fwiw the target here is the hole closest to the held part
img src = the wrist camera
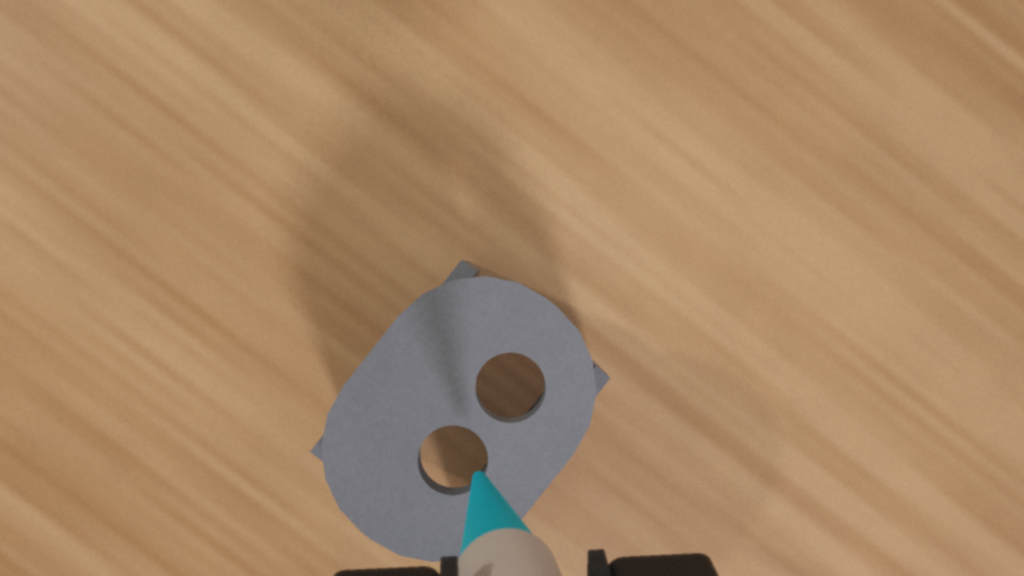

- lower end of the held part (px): [479, 477]
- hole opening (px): [452, 460]
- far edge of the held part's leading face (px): [477, 483]
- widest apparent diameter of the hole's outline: 71 px
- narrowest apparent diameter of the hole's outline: 69 px
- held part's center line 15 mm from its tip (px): [490, 520]
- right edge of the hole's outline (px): [487, 466]
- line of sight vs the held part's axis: 20.1 deg
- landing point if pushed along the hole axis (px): [480, 463]
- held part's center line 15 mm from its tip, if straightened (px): [475, 514]
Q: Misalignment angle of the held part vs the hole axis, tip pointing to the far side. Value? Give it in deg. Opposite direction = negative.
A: -1.4
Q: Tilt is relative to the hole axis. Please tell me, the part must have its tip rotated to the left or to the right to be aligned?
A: To the right.
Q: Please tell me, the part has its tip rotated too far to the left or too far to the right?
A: Too far to the left.
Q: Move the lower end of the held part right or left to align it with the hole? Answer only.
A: left
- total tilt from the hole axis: 7.5 deg
